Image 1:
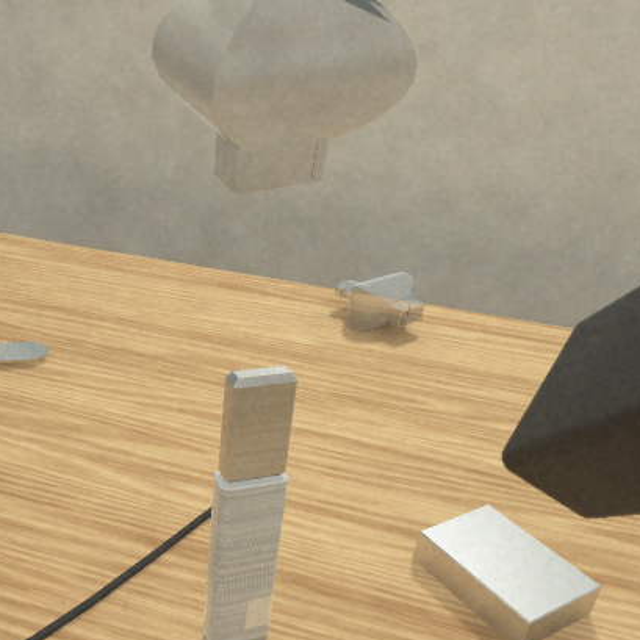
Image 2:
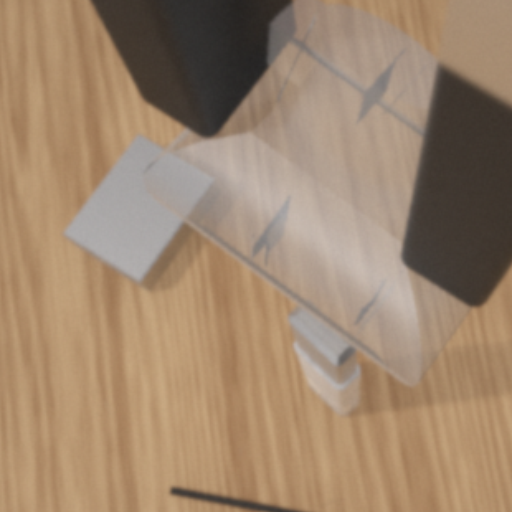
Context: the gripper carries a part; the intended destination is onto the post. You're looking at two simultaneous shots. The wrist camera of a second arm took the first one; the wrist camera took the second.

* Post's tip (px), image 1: (262, 371)
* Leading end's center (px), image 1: (267, 177)
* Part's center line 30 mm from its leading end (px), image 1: (283, 48)
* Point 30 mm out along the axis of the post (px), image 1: (272, 270)
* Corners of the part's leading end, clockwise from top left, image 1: (212, 173), (297, 160), (323, 181), (235, 196)
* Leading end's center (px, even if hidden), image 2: (320, 278)
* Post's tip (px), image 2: (321, 330)
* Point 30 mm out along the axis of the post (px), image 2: (316, 299)
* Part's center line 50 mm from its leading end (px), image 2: (369, 115)
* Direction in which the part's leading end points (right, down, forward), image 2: [-0.16, 0.30, 0.94]
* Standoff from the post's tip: 54.1 mm
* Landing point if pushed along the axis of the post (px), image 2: (330, 341)
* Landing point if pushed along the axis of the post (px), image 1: (249, 372)

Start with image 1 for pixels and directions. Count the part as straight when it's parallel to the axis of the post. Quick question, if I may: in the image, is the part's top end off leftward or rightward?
It is off 2° rightward.

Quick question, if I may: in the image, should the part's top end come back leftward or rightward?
It should come back 2° leftward.

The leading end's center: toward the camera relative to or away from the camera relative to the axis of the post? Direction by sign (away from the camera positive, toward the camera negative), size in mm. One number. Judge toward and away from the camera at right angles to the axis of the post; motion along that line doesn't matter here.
-1.0

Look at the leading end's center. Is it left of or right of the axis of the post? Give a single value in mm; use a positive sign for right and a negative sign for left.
-3.5

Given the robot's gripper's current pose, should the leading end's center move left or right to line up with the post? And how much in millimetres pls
Right, 3.5 mm

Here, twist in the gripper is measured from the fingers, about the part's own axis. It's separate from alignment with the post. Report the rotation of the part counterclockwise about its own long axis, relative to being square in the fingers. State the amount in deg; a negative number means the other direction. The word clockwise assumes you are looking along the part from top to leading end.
-2

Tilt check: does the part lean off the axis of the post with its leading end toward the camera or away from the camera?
Away

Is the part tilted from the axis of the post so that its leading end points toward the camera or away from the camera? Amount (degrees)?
Away, 11°

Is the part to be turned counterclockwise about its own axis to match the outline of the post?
No

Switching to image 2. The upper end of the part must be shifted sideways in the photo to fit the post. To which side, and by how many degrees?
Left, 9°

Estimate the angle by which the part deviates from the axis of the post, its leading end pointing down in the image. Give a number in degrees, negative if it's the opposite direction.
6

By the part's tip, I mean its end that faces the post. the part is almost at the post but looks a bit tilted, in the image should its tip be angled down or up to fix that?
its tip should be angled up.
